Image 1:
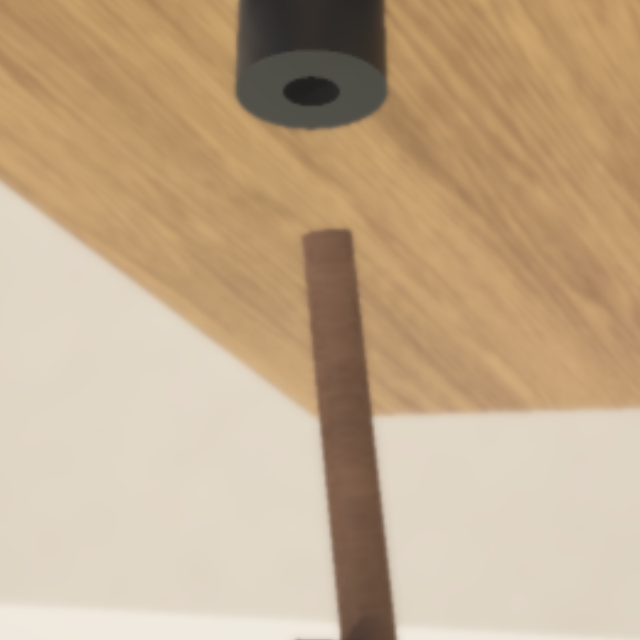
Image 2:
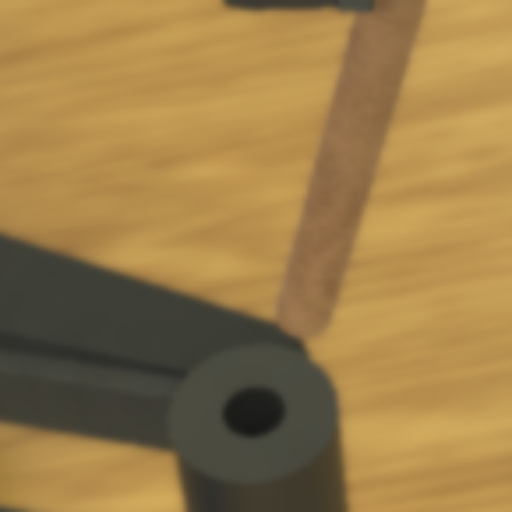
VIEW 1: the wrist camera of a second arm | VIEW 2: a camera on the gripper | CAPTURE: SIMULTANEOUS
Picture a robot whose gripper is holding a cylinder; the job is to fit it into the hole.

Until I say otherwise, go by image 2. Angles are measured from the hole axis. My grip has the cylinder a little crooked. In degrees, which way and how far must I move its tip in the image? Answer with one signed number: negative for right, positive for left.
-15°
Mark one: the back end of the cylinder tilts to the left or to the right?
right
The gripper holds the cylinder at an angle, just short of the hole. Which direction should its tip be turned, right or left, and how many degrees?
Right, 15 degrees
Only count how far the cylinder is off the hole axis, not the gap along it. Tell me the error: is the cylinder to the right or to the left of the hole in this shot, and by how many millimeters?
To the right, 4.4 millimeters
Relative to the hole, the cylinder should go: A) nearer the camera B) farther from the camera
B
